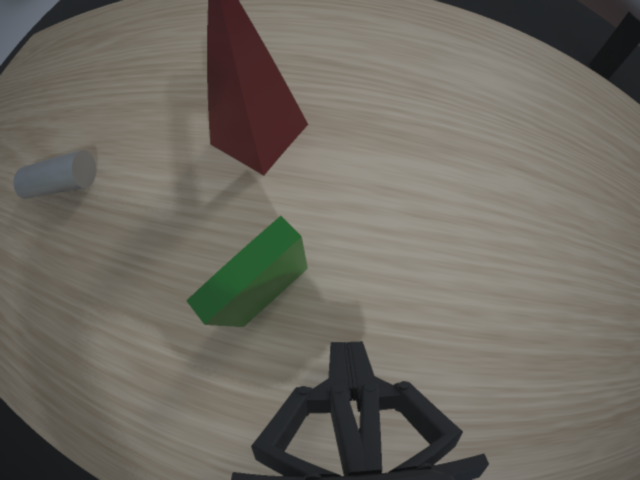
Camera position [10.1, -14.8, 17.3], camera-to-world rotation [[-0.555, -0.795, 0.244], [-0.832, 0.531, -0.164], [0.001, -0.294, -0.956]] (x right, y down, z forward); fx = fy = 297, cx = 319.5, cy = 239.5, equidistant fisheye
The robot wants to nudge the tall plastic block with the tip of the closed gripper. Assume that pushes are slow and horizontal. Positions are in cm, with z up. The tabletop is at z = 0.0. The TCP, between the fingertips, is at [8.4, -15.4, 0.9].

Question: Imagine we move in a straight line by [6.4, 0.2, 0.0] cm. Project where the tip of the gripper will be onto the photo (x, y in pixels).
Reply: [280, 255]

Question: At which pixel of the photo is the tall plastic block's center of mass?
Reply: [258, 282]

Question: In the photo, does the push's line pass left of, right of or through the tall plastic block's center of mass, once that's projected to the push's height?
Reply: Right of it

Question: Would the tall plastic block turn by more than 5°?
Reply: Yes.
